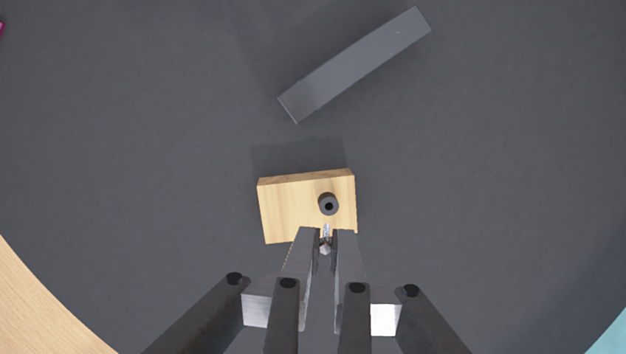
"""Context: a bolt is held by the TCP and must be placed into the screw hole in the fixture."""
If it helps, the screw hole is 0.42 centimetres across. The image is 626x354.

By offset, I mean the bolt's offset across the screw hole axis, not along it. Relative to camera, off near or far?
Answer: Far
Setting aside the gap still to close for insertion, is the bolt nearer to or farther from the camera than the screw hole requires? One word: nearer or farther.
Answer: farther
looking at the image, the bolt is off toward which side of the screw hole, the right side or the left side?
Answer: the left side
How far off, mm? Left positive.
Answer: 4.1 mm
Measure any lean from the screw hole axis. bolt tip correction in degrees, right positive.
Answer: -8
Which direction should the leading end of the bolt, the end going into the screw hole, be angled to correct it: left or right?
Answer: left
